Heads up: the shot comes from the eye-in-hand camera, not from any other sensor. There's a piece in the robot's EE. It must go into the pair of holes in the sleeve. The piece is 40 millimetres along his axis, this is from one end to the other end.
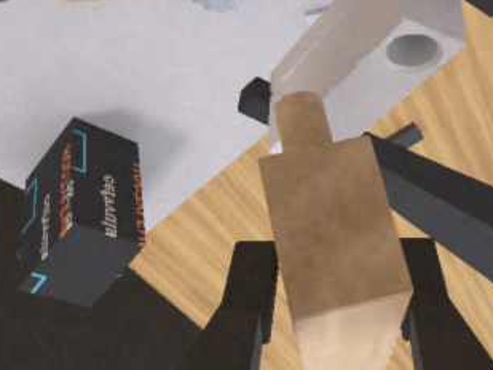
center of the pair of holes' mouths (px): (357, 104)
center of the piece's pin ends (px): (301, 150)
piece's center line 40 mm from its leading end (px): (349, 350)
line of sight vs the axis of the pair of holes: 55°
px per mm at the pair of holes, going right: 4.9
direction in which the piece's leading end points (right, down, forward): [-0.24, -0.88, 0.42]
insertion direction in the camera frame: [-0.03, -0.86, 0.51]
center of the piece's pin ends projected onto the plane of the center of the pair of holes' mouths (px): (301, 105)

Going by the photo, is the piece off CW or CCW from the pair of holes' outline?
It's off 31° CCW.

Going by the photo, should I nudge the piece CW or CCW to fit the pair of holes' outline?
Nudge it 31° CW.

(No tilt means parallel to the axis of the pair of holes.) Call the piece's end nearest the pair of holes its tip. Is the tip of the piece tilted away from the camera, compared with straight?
No

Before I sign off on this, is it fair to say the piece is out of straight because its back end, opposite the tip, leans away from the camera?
Yes

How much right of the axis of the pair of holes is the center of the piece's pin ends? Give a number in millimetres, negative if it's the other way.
-11.3

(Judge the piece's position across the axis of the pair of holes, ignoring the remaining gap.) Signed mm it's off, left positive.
11.3 mm

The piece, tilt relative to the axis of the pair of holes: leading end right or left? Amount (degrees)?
left, 12°

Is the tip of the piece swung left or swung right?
It's swung left.
